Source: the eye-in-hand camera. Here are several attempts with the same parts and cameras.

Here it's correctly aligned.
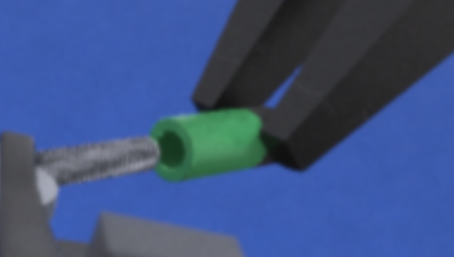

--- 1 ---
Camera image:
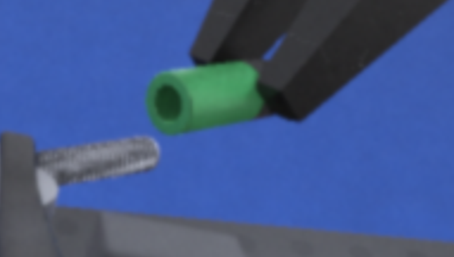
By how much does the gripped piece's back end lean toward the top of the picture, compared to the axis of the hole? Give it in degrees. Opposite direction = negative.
2
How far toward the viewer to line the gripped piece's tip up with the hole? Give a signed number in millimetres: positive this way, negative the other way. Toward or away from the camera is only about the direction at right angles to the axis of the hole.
-1
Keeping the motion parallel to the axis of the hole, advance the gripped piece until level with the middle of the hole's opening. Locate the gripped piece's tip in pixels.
(179, 147)
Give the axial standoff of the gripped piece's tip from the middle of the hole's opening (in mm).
10

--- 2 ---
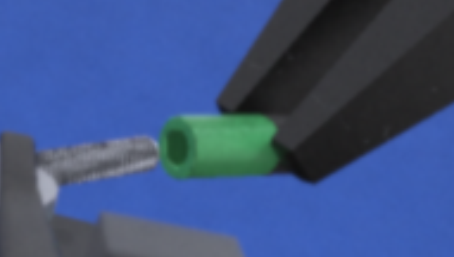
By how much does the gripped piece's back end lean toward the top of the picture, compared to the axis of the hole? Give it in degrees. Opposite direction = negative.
-5
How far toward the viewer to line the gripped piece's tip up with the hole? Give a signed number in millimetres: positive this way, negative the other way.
-6
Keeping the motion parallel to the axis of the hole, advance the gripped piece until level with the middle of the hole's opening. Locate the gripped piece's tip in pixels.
(191, 152)
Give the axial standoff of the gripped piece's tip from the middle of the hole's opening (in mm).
12

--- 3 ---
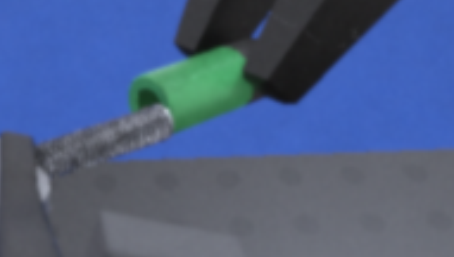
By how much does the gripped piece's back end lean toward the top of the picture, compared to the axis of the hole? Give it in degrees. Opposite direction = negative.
2
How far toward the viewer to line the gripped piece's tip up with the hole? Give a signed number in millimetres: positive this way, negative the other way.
-6
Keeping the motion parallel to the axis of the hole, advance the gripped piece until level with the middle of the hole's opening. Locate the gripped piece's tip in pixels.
(171, 118)
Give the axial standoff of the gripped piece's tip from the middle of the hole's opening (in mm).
3

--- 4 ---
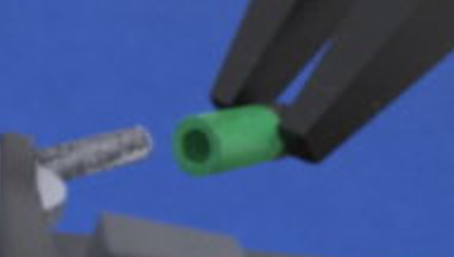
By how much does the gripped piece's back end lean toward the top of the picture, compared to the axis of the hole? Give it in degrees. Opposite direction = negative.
-3
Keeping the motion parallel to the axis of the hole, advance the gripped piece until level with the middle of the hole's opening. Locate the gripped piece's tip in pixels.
(192, 133)
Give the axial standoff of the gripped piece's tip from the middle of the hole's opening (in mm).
19

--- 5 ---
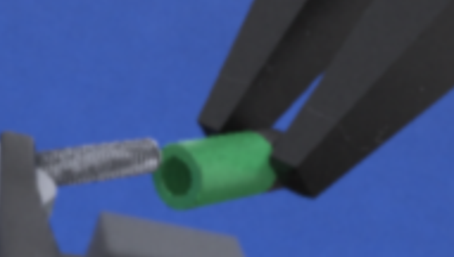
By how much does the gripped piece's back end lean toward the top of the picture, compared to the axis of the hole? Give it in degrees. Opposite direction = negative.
1
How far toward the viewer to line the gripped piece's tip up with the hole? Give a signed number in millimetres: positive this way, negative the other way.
5
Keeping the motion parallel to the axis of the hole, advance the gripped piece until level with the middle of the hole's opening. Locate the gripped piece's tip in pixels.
(154, 154)
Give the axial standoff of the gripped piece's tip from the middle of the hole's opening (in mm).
2

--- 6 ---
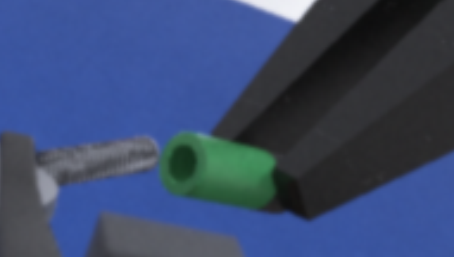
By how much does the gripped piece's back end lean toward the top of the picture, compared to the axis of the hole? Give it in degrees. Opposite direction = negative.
-15
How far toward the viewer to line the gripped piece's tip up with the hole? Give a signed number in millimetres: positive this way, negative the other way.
1
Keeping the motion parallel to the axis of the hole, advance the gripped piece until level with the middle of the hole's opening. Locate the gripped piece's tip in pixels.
(177, 160)
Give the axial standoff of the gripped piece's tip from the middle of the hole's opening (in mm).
10

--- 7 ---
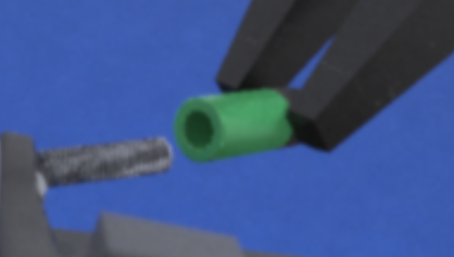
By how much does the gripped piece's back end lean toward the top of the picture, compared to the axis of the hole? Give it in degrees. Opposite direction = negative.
2
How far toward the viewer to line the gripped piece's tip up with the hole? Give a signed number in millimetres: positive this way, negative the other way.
0
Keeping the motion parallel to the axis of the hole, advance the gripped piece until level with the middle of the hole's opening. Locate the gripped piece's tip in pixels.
(200, 148)
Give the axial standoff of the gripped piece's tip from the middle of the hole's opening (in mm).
13
